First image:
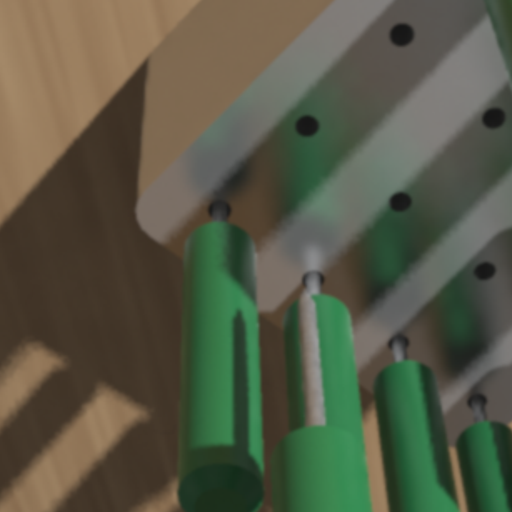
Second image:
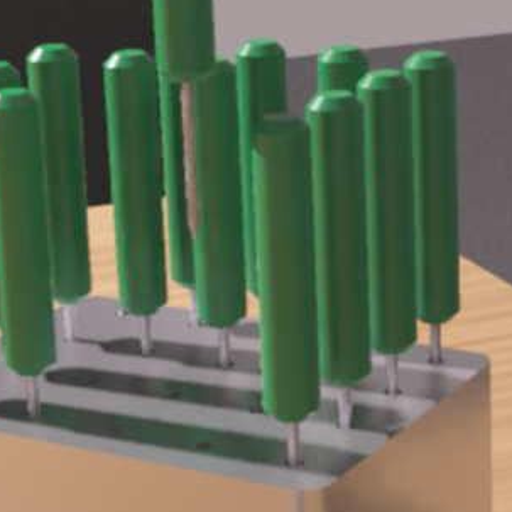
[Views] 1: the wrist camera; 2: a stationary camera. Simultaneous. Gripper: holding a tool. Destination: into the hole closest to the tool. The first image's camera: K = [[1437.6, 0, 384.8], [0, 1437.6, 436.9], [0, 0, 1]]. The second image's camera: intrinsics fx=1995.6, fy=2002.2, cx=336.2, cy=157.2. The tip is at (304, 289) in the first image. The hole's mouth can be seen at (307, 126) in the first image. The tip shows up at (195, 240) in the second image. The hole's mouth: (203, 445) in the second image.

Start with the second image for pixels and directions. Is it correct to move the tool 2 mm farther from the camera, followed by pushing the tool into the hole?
Yes. It's already straight, so go ahead.
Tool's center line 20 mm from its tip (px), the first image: (313, 394)
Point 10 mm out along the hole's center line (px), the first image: (310, 162)
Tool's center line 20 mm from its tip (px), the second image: (189, 129)
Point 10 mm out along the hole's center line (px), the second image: (200, 393)
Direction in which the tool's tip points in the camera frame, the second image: [0.03, 0.97, 0.24]
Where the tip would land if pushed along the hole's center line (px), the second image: (206, 450)
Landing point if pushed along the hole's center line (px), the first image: (292, 127)
